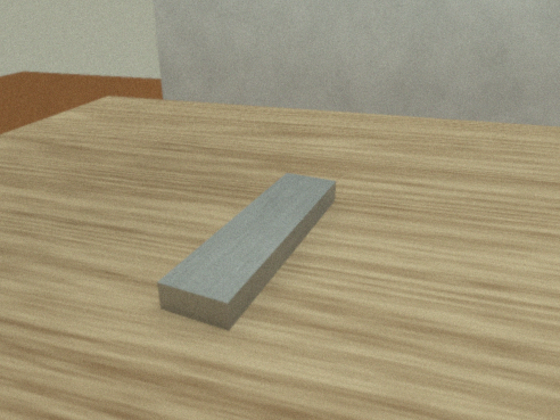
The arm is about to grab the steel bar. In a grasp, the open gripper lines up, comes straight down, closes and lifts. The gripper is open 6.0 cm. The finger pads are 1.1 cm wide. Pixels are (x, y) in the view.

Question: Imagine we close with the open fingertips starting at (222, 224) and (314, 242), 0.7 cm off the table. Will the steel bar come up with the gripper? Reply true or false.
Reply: true
